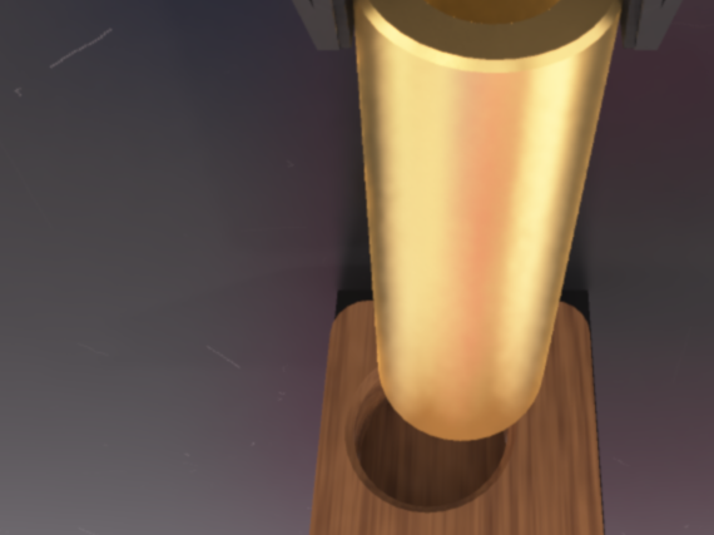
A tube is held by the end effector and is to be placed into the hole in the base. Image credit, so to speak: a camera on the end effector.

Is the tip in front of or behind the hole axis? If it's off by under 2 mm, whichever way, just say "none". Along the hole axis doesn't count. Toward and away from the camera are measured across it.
behind
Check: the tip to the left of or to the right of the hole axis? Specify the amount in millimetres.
right, 8.1 mm
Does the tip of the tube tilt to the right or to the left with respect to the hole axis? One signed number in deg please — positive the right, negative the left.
-3
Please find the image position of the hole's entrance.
(430, 425)
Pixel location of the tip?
(461, 360)
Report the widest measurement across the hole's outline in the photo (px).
156 px
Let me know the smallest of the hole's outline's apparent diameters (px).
147 px
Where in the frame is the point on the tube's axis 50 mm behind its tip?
(470, 236)
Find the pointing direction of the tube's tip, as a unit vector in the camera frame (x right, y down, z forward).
[-0.05, 0.62, 0.78]
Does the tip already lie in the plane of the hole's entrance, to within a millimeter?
no
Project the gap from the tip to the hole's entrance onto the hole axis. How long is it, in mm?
27.9 mm
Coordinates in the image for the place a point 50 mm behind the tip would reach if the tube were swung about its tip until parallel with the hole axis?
(455, 236)
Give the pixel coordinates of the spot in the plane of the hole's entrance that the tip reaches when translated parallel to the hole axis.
(463, 412)
